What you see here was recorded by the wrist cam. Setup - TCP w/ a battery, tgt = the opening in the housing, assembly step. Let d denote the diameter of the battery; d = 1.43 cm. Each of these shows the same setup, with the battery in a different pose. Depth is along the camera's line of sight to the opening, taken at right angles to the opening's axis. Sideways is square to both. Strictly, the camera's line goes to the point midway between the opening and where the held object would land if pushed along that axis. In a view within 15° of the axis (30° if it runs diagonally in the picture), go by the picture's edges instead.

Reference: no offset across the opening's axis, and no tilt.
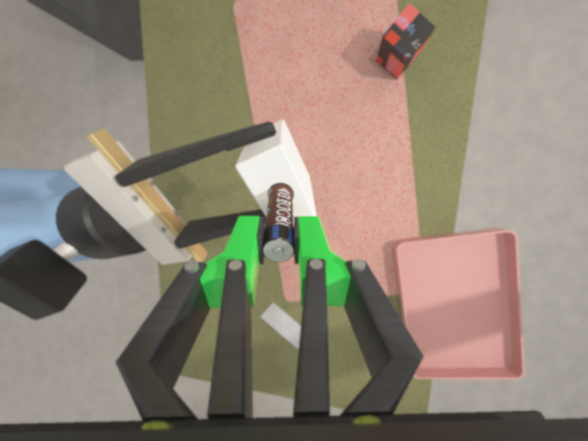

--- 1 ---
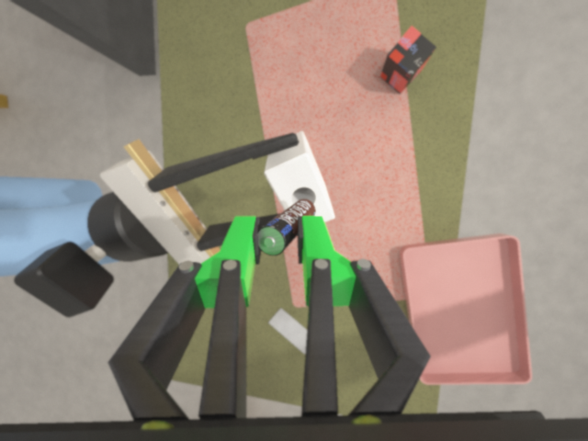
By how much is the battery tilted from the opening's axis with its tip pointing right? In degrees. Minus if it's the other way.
19

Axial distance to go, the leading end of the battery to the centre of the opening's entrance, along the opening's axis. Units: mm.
14.2 mm

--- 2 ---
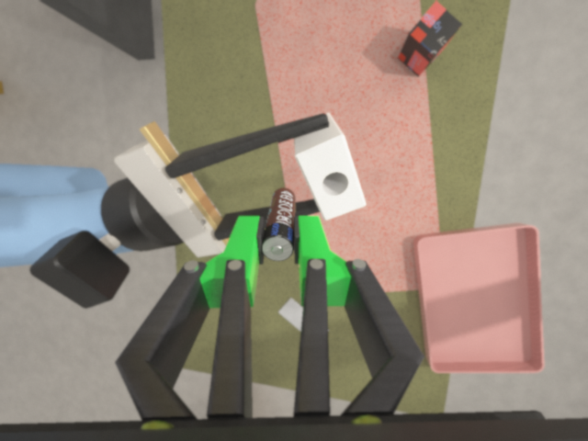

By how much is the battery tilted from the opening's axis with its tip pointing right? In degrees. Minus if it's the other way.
2

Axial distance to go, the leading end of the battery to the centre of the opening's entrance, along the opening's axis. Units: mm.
7.2 mm

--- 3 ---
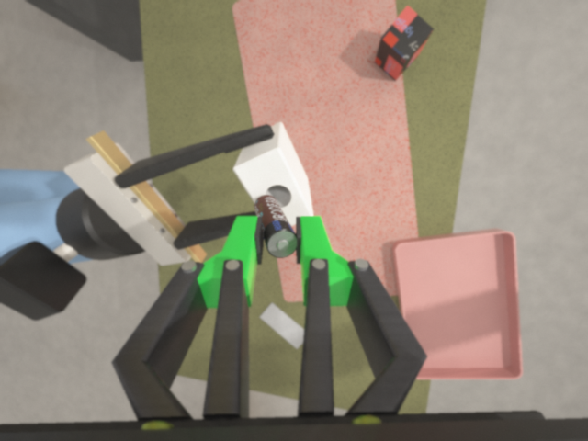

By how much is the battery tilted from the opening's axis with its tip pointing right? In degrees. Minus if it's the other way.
-11

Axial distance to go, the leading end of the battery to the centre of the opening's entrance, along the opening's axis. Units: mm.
2.1 mm

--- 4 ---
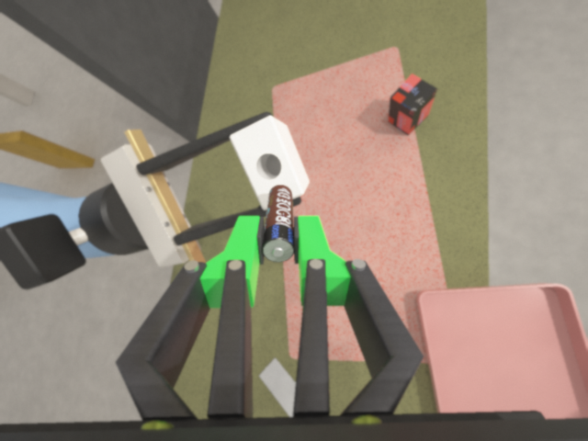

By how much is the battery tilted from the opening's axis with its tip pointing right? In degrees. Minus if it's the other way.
-8

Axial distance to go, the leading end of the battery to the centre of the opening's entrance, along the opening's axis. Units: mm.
Hard to tell when looking along the axis: probably 0 to 17 mm. A look from the side would settle it.

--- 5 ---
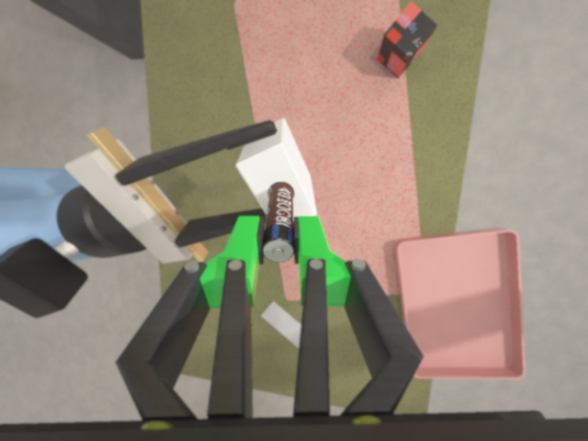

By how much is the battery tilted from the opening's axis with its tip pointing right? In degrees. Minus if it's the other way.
0

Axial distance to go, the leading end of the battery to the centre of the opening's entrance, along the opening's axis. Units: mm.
0.2 mm

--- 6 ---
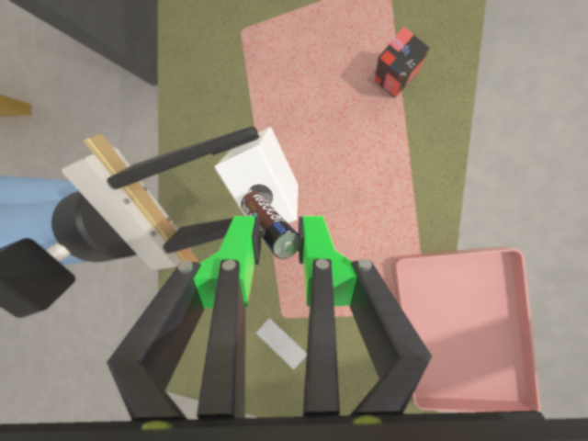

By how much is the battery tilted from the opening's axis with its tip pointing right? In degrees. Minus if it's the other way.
-25

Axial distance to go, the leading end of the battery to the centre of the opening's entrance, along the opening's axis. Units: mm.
3.4 mm

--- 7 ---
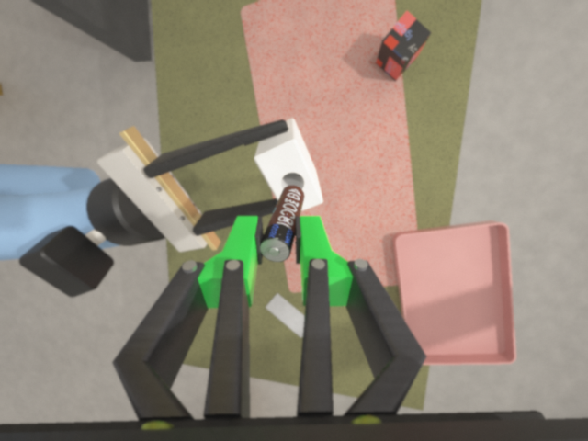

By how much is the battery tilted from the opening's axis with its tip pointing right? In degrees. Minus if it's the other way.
10

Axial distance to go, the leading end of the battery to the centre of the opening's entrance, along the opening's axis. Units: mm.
24.0 mm
